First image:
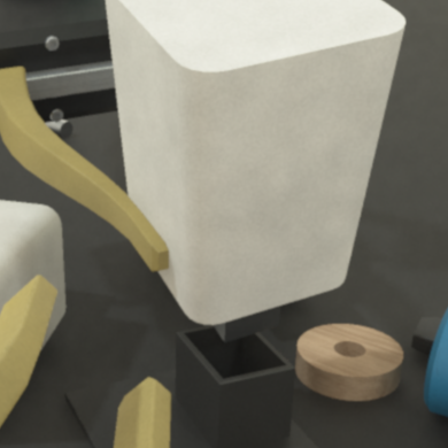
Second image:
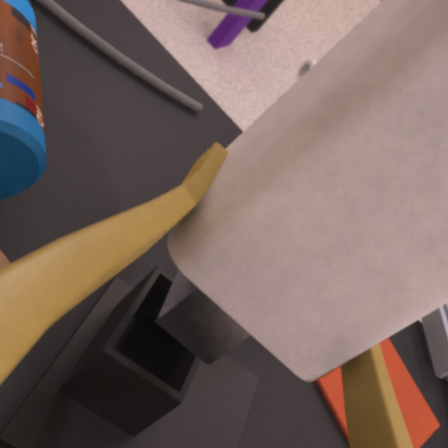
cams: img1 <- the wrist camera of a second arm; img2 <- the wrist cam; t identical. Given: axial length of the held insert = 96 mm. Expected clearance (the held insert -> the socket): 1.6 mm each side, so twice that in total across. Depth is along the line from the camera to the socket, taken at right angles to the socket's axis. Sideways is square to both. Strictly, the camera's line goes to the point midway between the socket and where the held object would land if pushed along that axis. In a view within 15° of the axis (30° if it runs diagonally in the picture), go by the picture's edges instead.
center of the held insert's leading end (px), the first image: (232, 308)
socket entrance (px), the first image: (233, 348)
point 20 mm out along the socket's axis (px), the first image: (236, 289)
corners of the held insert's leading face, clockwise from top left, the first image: (190, 291), (239, 277), (276, 326), (224, 342)
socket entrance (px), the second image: (169, 329)
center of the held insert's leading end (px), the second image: (191, 313)
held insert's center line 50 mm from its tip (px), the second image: (340, 198)
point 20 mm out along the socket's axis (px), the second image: (211, 293)
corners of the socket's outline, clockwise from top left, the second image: (160, 272), (215, 313), (179, 392), (112, 348)
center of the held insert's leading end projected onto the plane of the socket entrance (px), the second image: (165, 334)
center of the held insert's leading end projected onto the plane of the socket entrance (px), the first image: (230, 345)

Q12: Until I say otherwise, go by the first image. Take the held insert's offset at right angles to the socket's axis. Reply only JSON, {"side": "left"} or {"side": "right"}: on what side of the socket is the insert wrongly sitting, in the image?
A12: {"side": "left"}

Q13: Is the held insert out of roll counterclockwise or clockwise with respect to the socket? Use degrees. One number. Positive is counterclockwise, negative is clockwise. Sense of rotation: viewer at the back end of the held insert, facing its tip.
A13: +1

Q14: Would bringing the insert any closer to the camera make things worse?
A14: No

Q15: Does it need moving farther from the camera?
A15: No.

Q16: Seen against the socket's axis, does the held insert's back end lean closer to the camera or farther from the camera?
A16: closer

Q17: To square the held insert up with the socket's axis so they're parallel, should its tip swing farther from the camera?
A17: no
